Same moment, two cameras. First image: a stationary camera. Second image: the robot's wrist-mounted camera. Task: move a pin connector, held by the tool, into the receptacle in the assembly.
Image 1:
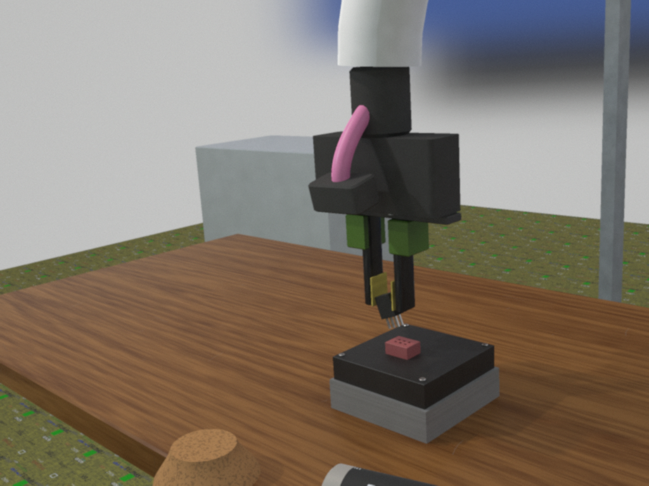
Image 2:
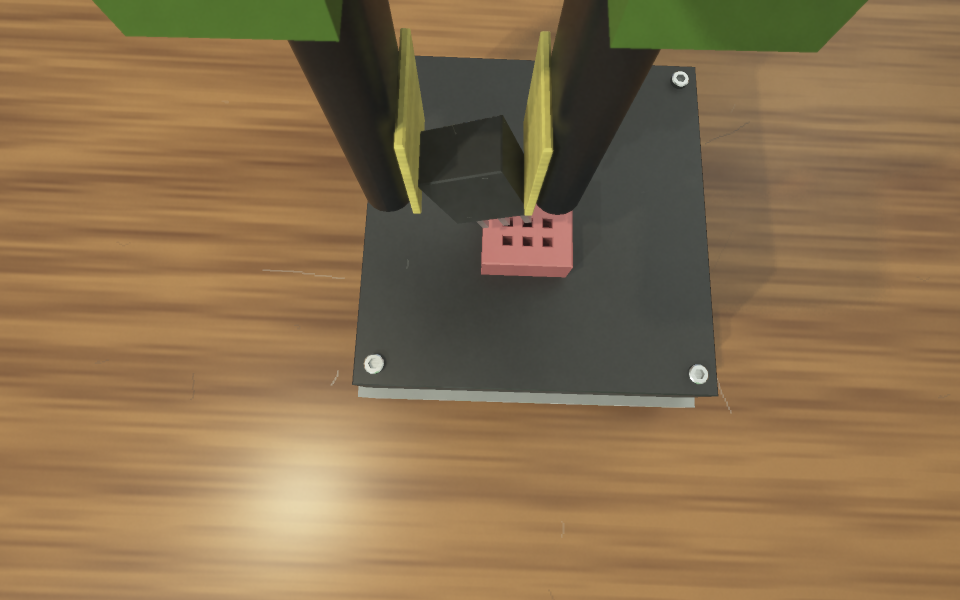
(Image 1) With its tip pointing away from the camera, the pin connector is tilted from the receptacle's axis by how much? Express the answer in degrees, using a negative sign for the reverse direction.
-14

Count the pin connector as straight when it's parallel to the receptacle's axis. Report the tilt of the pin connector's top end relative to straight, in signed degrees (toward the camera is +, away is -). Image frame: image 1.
-14°

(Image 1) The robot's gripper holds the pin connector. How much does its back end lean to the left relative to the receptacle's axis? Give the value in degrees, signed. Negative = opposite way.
16

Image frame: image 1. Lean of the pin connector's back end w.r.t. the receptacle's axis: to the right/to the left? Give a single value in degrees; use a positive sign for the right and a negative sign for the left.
-16

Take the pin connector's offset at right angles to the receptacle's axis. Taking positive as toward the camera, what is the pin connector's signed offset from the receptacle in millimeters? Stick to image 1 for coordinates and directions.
-4 mm

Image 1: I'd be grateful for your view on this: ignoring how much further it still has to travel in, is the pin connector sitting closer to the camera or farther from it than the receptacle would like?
farther

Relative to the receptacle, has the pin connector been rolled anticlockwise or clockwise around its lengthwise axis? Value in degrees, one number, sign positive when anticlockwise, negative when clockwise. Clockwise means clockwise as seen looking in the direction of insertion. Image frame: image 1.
1

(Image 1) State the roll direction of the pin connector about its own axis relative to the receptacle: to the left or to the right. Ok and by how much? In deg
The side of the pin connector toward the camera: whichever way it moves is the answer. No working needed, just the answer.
Right, 1°
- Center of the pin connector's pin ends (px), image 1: (396, 326)
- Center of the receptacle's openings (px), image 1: (402, 341)
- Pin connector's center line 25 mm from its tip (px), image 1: (386, 298)
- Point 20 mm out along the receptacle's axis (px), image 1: (401, 319)
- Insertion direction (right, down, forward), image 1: [0.06, 0.97, 0.23]
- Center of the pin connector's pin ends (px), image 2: (506, 212)
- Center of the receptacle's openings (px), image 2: (528, 231)
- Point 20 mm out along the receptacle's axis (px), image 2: (538, 199)
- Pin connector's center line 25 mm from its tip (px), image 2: (466, 160)
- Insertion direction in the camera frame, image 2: [-0.02, 0.21, 0.98]
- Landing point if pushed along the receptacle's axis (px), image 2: (503, 229)
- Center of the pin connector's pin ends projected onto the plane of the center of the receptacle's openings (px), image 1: (396, 340)
